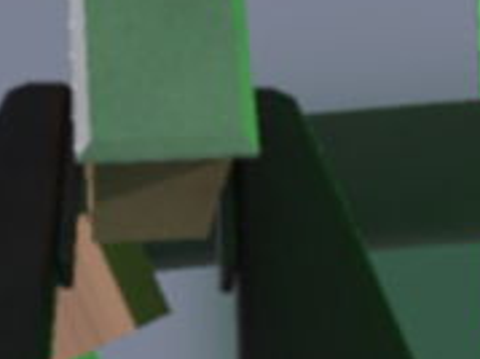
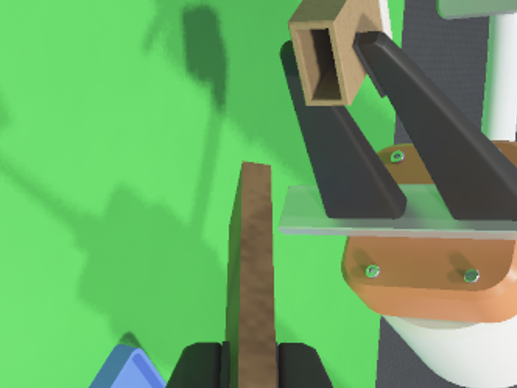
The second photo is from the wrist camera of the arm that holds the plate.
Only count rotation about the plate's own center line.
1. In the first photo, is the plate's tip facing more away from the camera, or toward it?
Toward
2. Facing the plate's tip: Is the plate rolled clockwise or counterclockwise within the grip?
Counterclockwise
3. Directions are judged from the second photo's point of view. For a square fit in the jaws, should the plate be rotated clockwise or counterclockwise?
Counterclockwise
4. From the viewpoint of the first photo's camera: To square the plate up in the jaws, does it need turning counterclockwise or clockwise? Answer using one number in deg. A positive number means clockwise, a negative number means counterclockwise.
9.9
